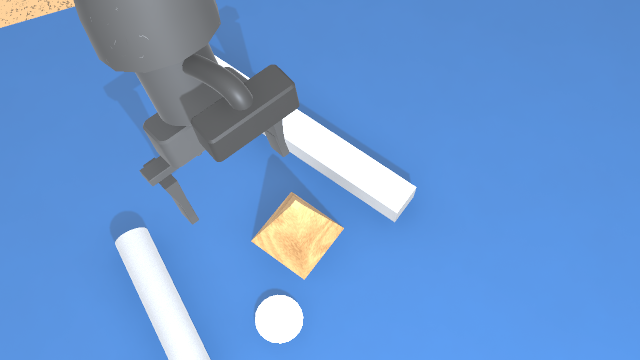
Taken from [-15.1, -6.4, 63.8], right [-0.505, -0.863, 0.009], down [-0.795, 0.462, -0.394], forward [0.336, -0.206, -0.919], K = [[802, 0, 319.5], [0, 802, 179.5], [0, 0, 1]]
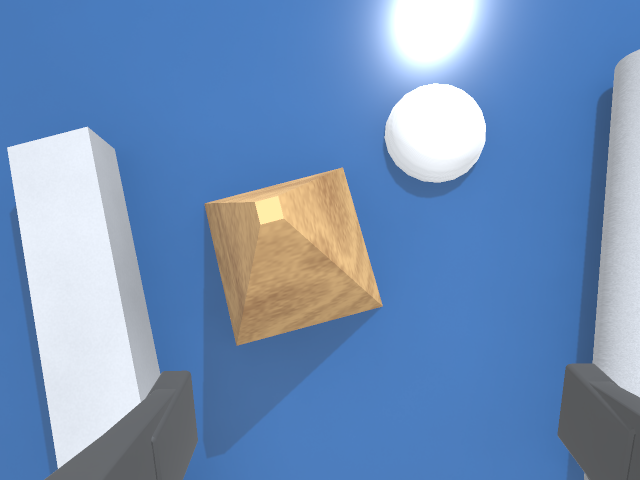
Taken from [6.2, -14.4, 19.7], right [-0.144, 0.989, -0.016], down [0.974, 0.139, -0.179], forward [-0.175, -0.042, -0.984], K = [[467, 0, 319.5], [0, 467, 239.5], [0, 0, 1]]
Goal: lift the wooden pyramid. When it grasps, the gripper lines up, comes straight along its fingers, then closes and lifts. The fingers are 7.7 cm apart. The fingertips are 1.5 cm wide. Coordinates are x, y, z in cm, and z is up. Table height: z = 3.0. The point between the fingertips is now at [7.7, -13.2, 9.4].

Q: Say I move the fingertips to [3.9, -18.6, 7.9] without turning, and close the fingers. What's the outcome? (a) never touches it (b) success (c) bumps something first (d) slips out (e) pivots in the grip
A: b

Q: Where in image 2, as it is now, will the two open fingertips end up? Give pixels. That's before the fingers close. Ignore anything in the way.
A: [36, 215] and [328, 209]

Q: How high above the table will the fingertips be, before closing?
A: 4.9 cm
